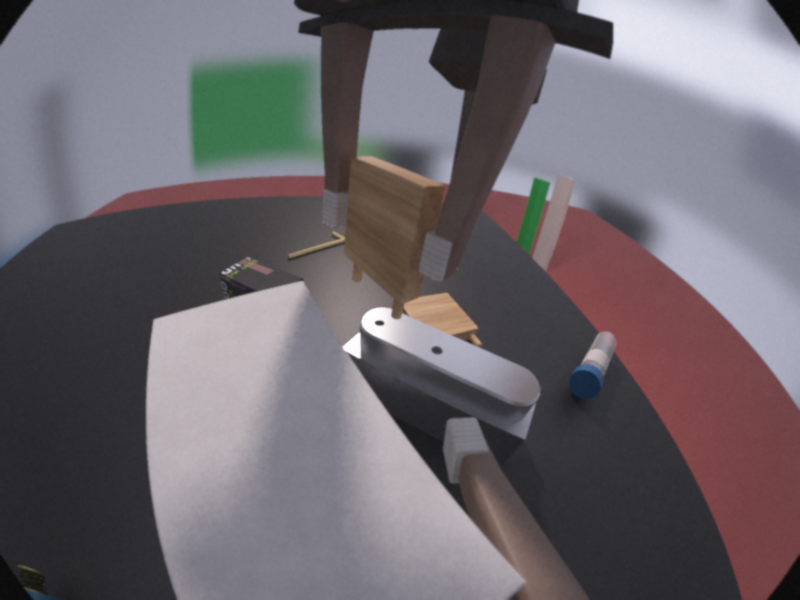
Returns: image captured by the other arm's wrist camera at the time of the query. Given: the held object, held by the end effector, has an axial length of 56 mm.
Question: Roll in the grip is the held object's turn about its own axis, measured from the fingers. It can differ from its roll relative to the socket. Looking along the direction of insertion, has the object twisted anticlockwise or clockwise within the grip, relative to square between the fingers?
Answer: clockwise
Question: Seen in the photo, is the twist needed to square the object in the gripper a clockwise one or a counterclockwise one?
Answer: It's a counterclockwise twist.
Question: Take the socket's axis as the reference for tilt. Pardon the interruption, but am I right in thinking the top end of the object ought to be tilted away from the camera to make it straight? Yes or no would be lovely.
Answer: Yes
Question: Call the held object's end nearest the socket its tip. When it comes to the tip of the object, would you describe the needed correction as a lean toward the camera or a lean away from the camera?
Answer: Toward
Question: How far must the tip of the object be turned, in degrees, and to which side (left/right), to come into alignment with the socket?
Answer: 3 degrees, right
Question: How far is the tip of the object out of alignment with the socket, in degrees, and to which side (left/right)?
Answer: 3 degrees, left
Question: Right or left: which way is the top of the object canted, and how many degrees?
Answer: Right, 3 degrees
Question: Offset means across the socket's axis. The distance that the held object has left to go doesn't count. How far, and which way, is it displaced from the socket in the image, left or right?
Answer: 15.9 mm left
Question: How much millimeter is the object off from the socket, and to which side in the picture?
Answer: 15.9 mm to the left
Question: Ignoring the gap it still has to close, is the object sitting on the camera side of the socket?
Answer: No
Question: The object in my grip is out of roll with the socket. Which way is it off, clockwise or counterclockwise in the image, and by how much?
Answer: Clockwise, by 20°.
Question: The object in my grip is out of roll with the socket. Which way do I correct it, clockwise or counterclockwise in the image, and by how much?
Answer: Counterclockwise, by 20°.
